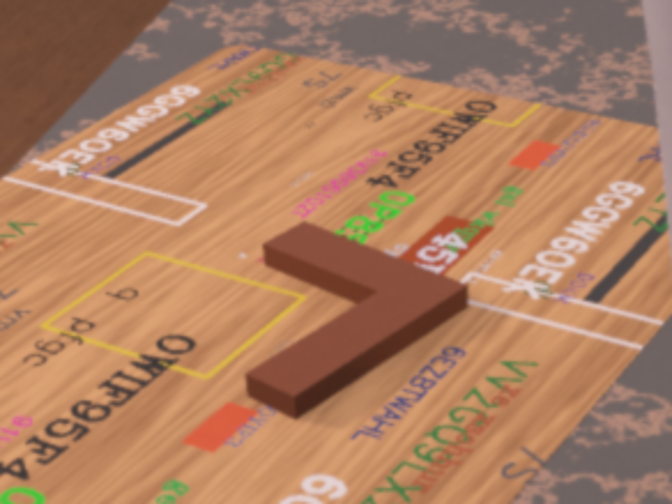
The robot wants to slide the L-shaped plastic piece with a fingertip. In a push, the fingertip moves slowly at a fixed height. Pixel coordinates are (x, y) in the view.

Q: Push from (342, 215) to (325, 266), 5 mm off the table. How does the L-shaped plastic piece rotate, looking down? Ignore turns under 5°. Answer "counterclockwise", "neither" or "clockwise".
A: counterclockwise
